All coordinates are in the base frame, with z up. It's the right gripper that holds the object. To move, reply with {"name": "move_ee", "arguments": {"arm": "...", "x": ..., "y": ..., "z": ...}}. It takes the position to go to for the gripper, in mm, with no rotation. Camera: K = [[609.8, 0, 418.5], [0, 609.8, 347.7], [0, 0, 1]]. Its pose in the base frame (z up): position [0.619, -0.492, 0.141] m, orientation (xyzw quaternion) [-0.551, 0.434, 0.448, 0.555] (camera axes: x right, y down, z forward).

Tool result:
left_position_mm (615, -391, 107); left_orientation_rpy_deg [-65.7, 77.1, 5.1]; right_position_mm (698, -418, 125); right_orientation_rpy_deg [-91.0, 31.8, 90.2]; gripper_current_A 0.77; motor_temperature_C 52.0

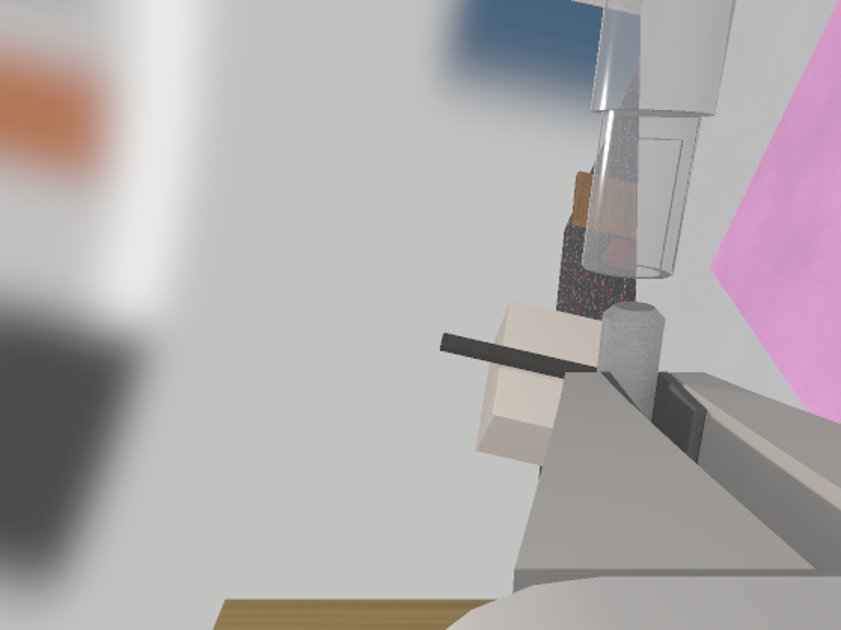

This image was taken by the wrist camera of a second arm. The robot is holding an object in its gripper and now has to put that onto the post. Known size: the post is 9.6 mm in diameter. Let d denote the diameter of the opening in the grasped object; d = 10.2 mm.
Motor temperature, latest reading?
52.0 C
